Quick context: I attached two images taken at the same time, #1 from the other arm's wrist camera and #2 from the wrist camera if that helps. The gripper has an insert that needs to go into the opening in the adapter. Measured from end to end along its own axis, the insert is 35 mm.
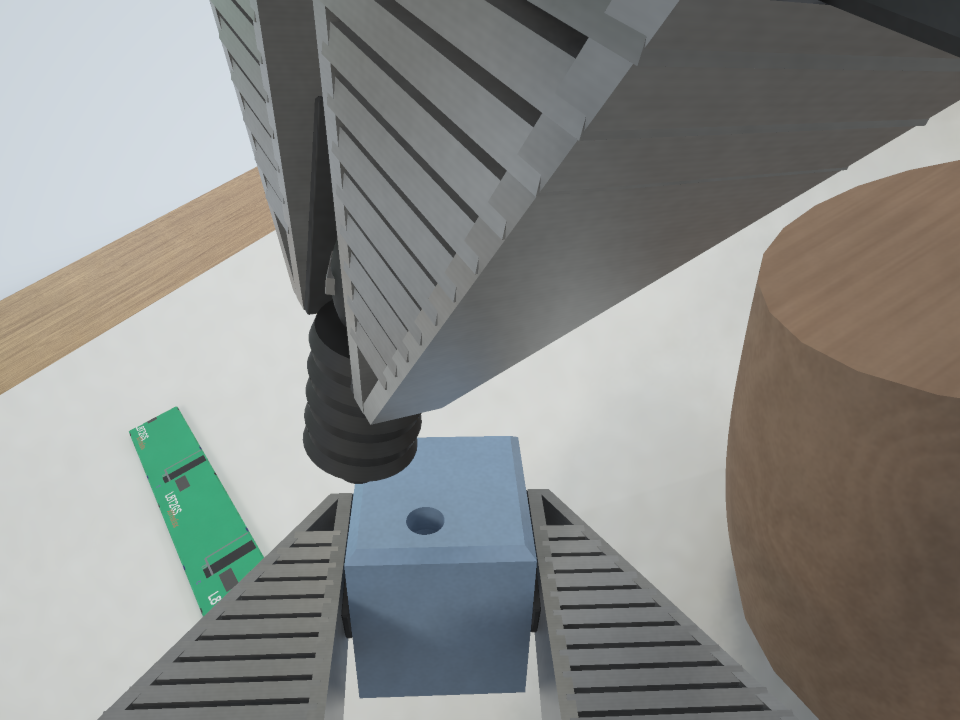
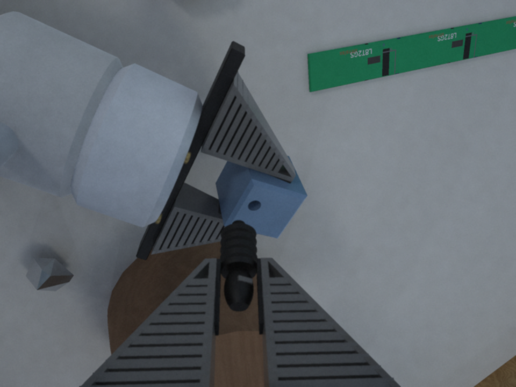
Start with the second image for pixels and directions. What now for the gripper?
Swing the insert's back end 10 degrees to the right and 4 degrees toward the viewer, pivoting on its leading end. Shift the insert 8 mm to the right and 16 mm away from the viewer. Then slide it straight in.
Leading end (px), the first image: (357, 468)
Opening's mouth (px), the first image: (425, 520)
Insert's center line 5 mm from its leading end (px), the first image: (361, 439)
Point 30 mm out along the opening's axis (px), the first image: (421, 364)
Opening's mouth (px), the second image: (254, 205)
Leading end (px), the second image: (238, 224)
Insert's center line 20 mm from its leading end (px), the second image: (238, 267)
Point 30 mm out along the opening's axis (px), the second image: (268, 253)
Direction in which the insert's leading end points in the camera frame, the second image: [-0.04, -0.70, 0.71]
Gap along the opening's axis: 26 mm
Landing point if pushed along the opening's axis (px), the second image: (228, 183)
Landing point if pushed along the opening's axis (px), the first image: (370, 607)
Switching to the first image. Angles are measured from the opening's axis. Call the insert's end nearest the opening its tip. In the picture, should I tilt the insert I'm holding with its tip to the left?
No
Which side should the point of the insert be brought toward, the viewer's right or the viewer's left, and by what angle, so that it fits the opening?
The viewer's right, 9°
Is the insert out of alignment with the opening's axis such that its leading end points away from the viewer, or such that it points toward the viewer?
Away
